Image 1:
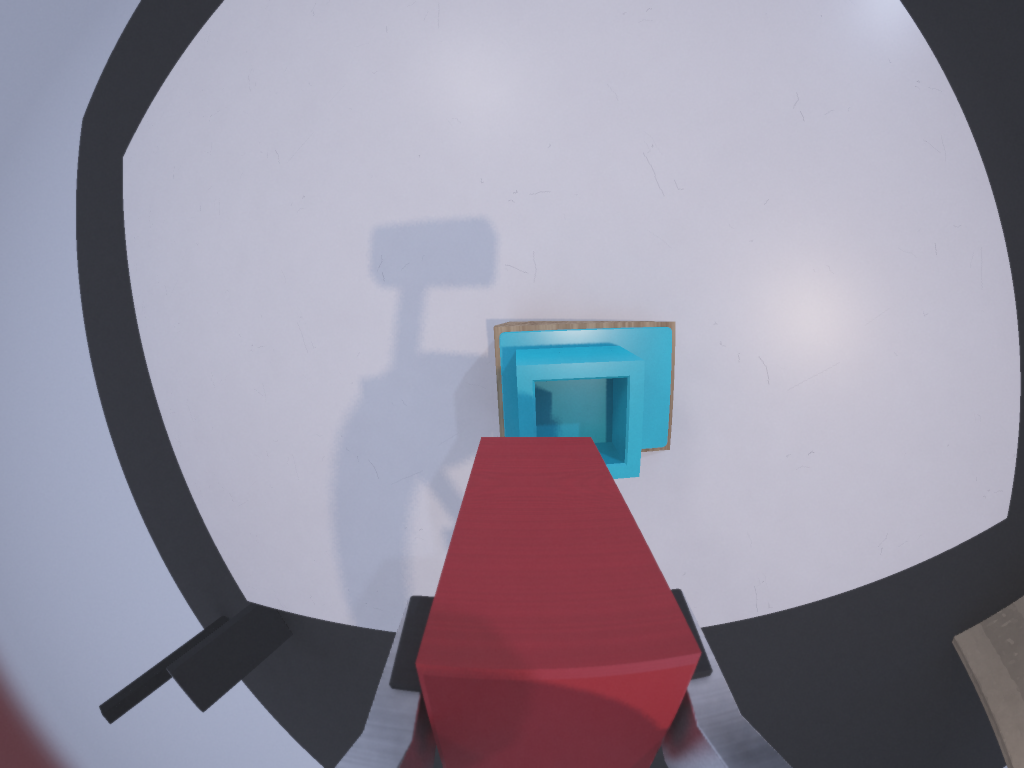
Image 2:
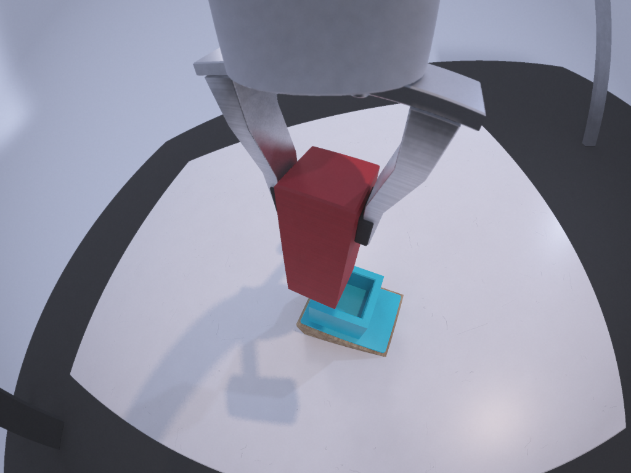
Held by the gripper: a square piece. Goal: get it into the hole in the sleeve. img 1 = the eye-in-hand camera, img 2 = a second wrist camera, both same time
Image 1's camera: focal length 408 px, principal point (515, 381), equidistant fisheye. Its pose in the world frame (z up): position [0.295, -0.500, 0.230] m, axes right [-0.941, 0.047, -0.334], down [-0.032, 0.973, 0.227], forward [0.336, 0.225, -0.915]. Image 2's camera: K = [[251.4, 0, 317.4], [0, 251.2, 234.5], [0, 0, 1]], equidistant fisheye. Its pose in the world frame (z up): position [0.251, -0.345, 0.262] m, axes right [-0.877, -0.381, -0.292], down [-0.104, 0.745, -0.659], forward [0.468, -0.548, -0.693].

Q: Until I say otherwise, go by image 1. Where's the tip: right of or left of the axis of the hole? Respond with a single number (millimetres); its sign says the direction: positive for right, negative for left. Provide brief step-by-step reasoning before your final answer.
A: Tip at (535, 485), hole at (582, 425)
Gap along the axis ≈ 30.7 mm
Pushed straight in, it lands at (532, 453)
Its miss has a component of 55.7 px left
Scale that way ≈ 2.28 px/mm
Offset = 55.7 / 2.28 = 24.4 mm
Final answer: -24.4
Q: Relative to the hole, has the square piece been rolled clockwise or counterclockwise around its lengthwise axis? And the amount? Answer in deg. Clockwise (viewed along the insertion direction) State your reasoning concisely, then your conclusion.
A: Across its tip, its midline runs from (485, 485) to (584, 485)
Matched to the hole, that would run from (485, 487) to (584, 483)
So it's rolled about 3° clockwise
Final answer: 3° clockwise
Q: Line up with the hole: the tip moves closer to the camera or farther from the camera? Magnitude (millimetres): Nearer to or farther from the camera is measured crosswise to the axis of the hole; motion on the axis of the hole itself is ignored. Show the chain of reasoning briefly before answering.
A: Image 1: tip at (535, 485), hole at (582, 425)
Image 2: tip at (321, 279), hole at (348, 291)
Let g be the gap along the axis, d the offset away from image 1's camera, and s the offset to the right in image 1
s ≈ -24.4 mm
In image 1 it looks 13.2 mm out along the axis: 0.36 g + 0.92 d + 0.18 s = 13.2
In image 2 it looks 2.6 mm out along the axis: 0.41 g - 0.9 d + 0.16 s = 2.6
Solving: g = 31.1 mm, d = 6.9 mm
Final answer: 6.9 mm closer
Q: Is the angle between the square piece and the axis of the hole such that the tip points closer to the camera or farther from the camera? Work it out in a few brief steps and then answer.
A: Tip at (535, 485)
50 mm back along its center line: (541, 564)
If it were straight, that would be at (543, 571)
The difference has a component of 7.3 px closer to the camera
At about 2.88 px/mm, that's 7.3 / 2.88 = 2.5 mm
Its tail end leans asin(2.5 / 50) = 3° that way, so its tip points farther from the camera
Final answer: farther
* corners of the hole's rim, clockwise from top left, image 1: (534, 382), (627, 378), (625, 463), (537, 469)
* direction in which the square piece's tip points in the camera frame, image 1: [0.01, -0.18, 0.98]
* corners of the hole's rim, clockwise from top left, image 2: (335, 266), (375, 280), (362, 318), (319, 302)
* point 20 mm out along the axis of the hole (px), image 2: (351, 281)
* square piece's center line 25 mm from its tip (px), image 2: (323, 262)
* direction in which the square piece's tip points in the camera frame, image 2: [-0.03, 0.63, 0.78]
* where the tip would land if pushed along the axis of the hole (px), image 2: (320, 294)
